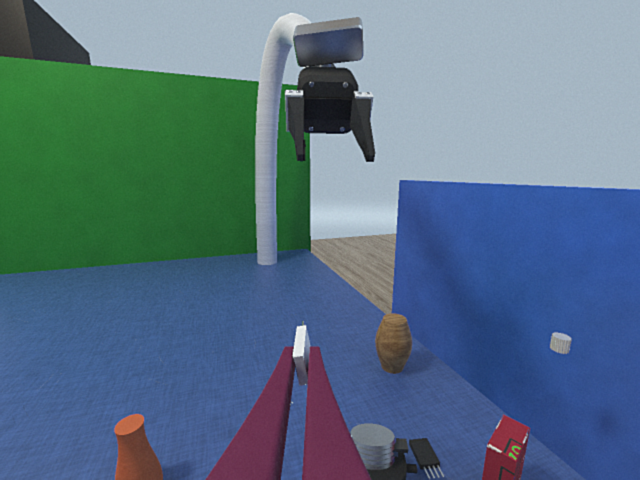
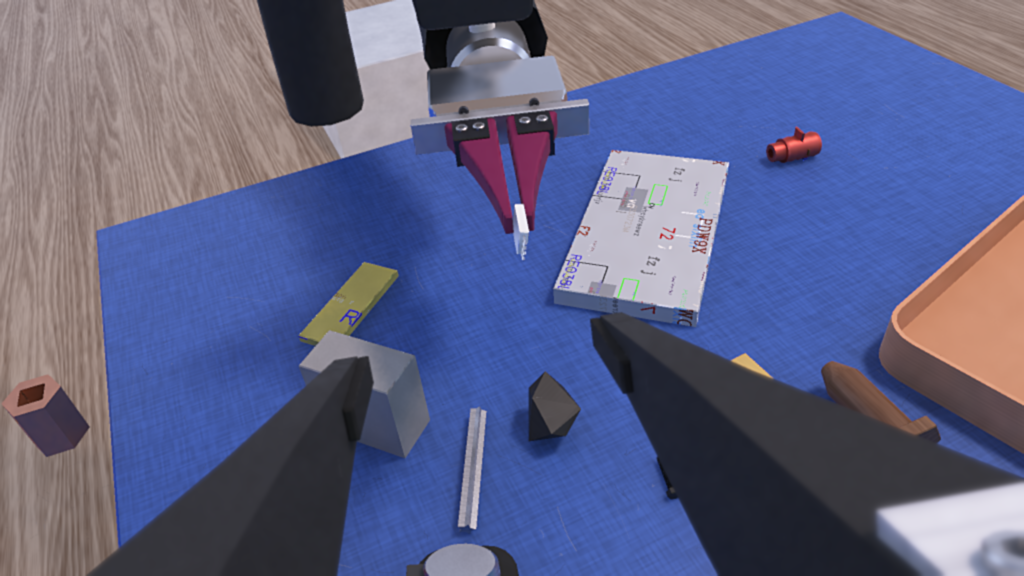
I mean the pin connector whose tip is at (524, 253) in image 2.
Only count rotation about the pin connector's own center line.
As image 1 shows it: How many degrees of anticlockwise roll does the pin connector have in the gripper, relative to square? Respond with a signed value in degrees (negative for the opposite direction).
10

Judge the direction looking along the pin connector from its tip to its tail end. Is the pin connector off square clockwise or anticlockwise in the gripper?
Clockwise

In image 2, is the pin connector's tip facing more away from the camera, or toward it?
Toward

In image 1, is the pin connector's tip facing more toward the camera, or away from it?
Away

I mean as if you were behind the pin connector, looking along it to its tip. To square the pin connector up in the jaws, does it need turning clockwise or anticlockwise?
Clockwise
